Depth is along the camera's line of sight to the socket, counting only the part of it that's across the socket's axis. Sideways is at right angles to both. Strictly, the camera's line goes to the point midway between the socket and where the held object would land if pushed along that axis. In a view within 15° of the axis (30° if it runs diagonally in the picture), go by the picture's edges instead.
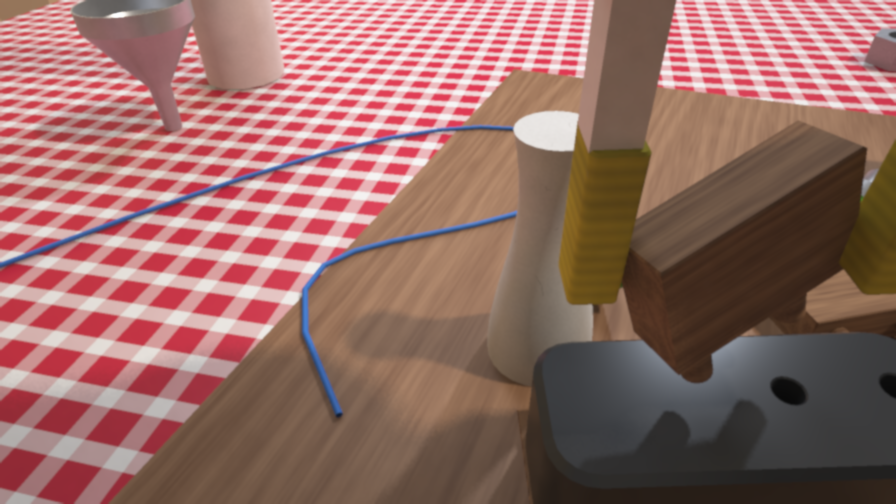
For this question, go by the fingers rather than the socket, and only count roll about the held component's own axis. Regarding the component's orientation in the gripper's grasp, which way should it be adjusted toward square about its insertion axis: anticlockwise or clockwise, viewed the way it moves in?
Clockwise
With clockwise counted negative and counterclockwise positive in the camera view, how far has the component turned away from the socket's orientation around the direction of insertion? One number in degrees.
+23°
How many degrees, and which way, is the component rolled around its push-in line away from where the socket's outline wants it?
23° counterclockwise.
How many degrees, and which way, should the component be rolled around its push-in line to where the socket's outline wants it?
23° clockwise.
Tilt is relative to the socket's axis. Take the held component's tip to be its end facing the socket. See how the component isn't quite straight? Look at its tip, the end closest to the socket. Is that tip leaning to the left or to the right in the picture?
Right
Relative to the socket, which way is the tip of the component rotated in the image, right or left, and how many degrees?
Right, 13 degrees
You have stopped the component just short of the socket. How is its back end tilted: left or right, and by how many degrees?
Left, 13°
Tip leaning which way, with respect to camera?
Away from the camera.
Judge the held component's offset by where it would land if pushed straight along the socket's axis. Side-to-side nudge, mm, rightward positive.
21.0 mm
